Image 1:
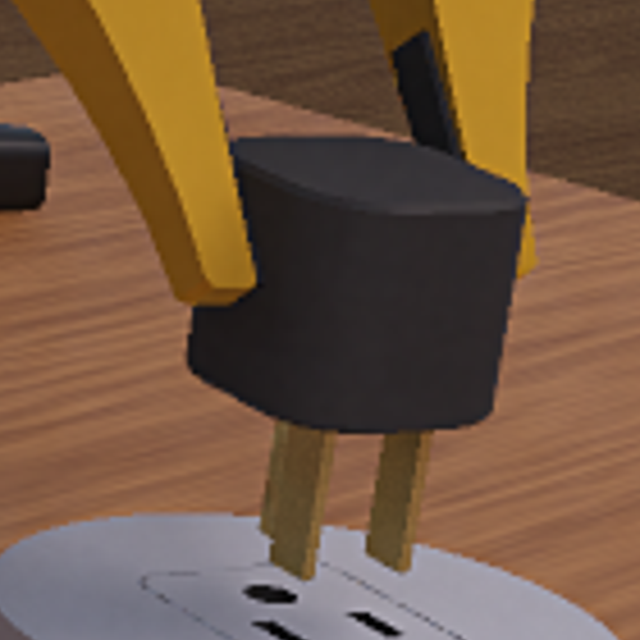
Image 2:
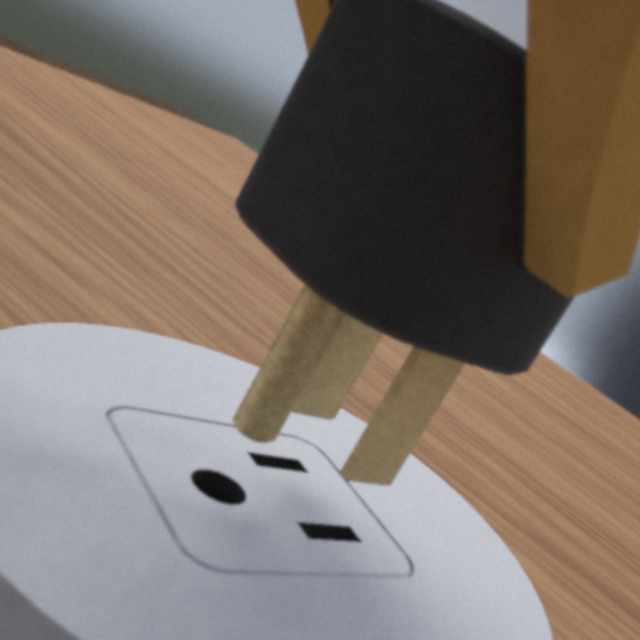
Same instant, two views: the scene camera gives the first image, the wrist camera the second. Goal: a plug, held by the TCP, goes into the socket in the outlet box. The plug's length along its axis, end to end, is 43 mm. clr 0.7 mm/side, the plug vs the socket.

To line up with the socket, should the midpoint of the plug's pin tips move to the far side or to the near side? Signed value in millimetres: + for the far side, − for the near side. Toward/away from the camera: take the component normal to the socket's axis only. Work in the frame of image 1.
0.3
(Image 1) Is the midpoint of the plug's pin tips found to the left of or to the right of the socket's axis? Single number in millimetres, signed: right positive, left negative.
0.0
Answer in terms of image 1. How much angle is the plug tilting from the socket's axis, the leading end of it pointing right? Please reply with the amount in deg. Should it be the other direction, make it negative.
0
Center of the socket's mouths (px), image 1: (301, 612)
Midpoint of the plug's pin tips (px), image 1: (311, 553)
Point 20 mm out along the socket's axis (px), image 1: (329, 437)
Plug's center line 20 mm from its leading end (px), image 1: (339, 376)
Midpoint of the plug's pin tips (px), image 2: (298, 440)
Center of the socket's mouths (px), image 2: (265, 491)
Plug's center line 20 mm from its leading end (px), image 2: (391, 276)
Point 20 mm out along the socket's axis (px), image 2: (354, 334)
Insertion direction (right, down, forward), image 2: [-0.51, 0.83, 0.25]
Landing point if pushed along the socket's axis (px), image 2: (268, 493)
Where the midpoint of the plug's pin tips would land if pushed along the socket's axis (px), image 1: (301, 613)
